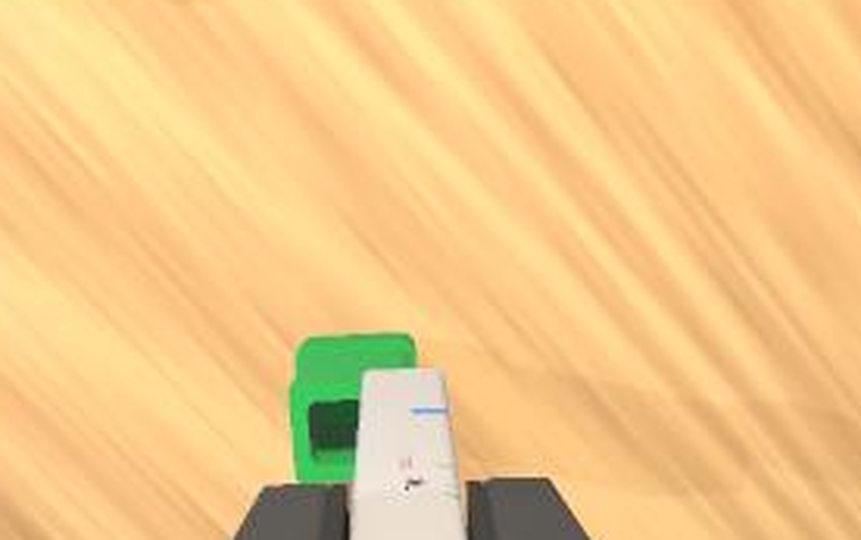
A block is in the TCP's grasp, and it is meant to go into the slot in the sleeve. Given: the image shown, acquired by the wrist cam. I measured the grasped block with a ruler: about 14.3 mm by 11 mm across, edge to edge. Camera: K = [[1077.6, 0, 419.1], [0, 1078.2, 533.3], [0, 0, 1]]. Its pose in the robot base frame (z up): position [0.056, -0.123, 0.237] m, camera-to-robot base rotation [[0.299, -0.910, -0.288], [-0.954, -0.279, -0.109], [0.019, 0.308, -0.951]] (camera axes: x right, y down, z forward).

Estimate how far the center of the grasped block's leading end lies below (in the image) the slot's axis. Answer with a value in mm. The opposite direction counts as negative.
-6.3

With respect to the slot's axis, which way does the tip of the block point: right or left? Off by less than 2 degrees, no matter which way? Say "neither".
neither

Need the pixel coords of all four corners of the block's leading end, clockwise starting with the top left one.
[366, 373], [439, 371], [439, 421], [369, 423]

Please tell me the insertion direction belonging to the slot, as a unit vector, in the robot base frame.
[0.00, 0.00, -1.00]

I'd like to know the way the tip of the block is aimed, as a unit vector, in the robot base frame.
[0.13, 0.05, -0.99]

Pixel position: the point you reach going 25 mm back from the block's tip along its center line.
[405, 449]

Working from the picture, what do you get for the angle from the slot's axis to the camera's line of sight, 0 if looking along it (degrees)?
13

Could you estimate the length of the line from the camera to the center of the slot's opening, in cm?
19.3 cm

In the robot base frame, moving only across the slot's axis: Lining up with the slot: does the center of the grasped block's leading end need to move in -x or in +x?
-x

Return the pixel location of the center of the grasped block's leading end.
[403, 397]

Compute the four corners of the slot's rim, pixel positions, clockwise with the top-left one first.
[306, 402], [390, 397], [394, 461], [311, 466]

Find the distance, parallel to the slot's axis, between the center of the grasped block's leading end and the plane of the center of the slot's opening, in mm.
Unclear from nearly end-on: probably 0 to 5 mm. A look from the side would settle it.

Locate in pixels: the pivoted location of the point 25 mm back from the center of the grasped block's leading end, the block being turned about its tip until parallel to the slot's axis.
[404, 428]

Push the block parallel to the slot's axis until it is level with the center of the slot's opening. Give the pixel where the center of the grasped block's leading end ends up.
[403, 396]

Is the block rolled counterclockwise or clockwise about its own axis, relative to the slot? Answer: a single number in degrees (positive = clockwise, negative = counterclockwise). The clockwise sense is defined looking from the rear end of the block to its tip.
2

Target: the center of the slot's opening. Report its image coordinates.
[350, 432]

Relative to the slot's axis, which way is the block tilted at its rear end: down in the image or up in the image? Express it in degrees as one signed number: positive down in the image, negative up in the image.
8

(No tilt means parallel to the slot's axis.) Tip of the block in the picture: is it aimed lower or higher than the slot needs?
higher

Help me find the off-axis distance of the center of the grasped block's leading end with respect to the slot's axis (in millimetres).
11.4
